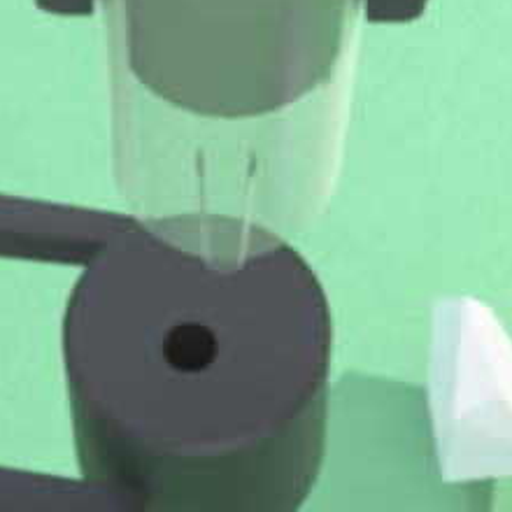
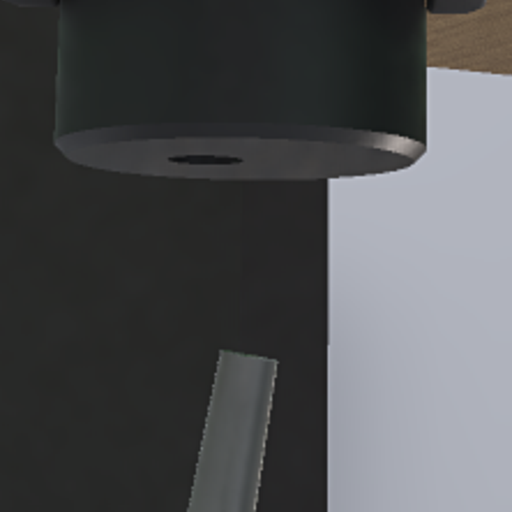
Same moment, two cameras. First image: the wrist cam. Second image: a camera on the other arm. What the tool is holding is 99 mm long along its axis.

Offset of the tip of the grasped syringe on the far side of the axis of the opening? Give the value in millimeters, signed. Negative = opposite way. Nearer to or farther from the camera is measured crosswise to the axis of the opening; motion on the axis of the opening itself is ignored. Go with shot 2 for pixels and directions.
2.5
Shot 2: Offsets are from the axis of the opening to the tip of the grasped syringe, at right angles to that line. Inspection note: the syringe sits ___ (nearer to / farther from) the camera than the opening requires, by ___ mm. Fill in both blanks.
Farther from, 2.5 mm
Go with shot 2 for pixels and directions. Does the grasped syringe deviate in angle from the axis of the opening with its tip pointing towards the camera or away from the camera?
towards
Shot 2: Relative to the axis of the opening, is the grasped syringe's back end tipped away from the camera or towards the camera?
away
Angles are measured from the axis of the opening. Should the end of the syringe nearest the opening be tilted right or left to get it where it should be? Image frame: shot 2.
left
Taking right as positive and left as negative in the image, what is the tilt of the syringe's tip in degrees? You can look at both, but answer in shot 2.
9°
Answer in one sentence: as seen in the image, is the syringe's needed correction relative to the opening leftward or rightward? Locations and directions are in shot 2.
Its needed correction is leftward.
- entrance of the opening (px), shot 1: (189, 347)
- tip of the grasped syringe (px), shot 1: (224, 252)
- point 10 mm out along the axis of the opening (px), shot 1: (188, 295)
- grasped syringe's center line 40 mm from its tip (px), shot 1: (228, 69)
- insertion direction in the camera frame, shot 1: [0.00, 0.68, 0.73]
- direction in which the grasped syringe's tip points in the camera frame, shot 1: [-0.02, 0.54, 0.84]
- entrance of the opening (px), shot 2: (205, 160)
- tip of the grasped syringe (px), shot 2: (249, 355)
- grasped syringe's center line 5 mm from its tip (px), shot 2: (236, 426)
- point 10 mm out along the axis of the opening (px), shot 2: (202, 299)
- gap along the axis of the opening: 13.8 mm
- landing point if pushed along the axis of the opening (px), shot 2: (252, 165)
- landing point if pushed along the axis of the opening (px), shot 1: (224, 324)
